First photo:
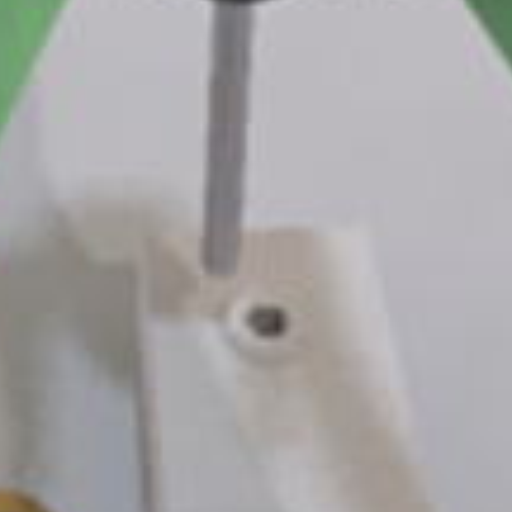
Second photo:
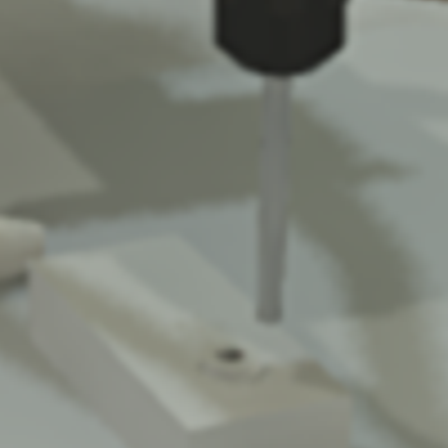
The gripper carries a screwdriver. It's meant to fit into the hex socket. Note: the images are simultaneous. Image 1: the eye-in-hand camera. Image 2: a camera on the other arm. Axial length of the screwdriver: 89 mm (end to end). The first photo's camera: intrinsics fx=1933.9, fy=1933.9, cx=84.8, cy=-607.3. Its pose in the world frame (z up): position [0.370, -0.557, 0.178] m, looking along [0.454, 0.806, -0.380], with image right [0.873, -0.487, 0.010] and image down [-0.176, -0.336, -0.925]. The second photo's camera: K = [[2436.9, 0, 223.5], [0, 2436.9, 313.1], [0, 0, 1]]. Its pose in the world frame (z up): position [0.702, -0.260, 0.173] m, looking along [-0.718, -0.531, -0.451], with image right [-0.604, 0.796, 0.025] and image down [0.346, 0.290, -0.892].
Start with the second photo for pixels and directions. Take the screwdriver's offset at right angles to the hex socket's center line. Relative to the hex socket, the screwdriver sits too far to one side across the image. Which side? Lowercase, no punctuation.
right

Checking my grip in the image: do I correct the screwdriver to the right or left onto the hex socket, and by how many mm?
Left, 5.2 mm

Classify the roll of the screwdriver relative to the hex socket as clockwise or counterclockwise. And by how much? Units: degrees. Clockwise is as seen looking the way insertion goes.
Hard to tell from this view: probably between 27 deg clockwise and 9 deg counterclockwise. I'd look again from closer, or from another side.

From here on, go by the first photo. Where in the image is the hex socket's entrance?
[267, 320]

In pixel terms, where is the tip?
[220, 265]

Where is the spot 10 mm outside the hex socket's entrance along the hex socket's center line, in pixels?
[271, 246]

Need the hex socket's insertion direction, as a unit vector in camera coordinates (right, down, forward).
[-0.01, 0.93, 0.38]

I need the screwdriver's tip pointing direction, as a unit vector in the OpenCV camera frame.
[-0.01, 0.93, 0.38]

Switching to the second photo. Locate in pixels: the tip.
[268, 319]

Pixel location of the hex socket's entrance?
[230, 354]

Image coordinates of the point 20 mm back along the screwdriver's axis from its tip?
[273, 187]

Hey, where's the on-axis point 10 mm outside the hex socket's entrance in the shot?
[232, 290]

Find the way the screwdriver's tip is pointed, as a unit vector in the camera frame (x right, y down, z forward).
[-0.02, 0.89, 0.45]

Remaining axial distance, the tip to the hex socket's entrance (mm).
5.4 mm

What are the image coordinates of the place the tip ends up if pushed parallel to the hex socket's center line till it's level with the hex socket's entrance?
[267, 354]

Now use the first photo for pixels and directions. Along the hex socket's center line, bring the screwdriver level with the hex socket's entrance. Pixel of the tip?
[218, 305]

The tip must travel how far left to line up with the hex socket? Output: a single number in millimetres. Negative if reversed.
-5.0

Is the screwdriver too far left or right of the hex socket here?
left
